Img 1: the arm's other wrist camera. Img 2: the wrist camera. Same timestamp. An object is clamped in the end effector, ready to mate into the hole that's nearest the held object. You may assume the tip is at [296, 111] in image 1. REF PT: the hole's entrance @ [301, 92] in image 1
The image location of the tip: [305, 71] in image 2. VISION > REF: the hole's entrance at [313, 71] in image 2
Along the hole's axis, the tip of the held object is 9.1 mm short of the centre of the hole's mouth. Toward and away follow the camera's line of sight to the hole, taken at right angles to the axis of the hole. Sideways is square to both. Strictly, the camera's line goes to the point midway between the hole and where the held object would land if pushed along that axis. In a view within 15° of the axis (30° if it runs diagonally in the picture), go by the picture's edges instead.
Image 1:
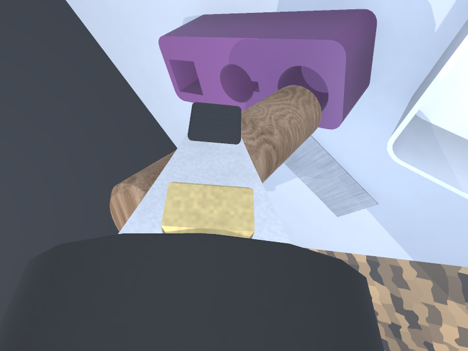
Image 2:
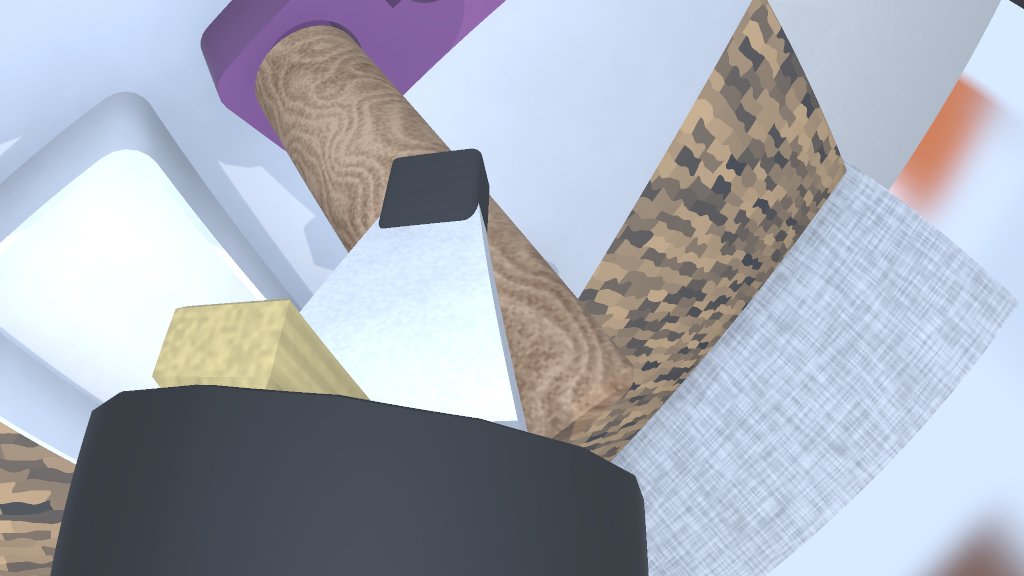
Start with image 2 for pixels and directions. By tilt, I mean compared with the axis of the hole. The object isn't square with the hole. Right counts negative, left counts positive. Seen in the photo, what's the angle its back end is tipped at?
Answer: -3°

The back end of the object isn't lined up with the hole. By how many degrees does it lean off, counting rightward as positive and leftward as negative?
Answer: +3°

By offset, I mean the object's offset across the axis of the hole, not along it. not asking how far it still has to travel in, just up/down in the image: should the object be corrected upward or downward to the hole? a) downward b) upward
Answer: a

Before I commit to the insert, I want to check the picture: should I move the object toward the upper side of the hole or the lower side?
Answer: Move it toward the lower side in the picture.

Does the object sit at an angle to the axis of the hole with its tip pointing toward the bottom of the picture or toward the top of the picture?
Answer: up

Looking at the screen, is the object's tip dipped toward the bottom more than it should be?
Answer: No
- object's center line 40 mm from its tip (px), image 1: [259, 139]
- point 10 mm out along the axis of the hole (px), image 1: [293, 101]
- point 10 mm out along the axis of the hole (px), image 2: [324, 83]
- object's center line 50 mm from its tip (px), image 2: [396, 196]
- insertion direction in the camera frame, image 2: [-0.55, -0.63, 0.55]
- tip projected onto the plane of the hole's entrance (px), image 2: [296, 60]
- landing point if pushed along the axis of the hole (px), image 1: [303, 103]
